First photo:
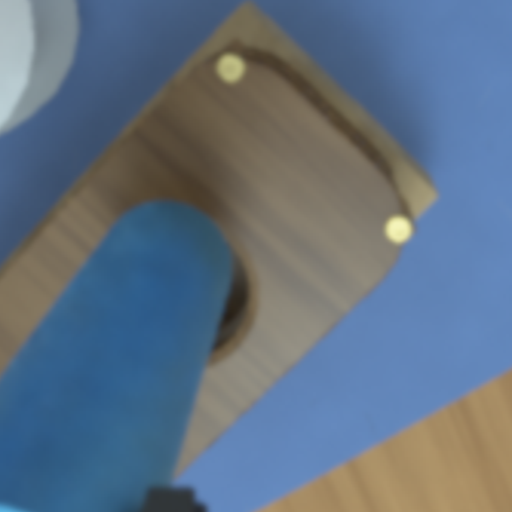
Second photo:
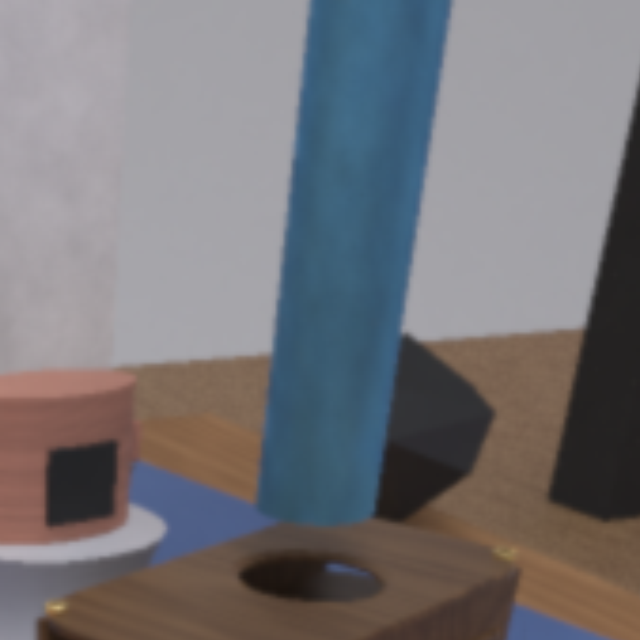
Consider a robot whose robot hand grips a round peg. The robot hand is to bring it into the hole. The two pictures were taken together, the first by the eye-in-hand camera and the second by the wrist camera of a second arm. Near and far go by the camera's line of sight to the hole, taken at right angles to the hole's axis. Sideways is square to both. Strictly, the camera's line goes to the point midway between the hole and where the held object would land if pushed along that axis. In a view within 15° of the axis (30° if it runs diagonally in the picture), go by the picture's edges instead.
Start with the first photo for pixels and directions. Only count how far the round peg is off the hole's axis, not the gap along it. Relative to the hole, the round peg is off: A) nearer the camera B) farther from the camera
A
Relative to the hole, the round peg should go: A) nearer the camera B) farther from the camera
B
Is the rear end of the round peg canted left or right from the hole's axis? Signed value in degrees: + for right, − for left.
0.0
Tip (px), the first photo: (165, 265)
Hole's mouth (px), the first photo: (173, 292)
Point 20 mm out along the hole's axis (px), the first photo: (158, 325)
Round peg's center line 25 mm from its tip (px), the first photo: (144, 307)
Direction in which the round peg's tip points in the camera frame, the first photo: [0.00, -0.29, 0.96]
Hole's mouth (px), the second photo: (311, 574)
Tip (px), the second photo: (313, 508)
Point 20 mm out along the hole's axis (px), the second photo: (323, 482)
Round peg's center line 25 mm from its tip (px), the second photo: (329, 389)
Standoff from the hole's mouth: 11.8 mm
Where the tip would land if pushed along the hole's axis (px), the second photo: (306, 561)
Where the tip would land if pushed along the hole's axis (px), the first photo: (174, 249)
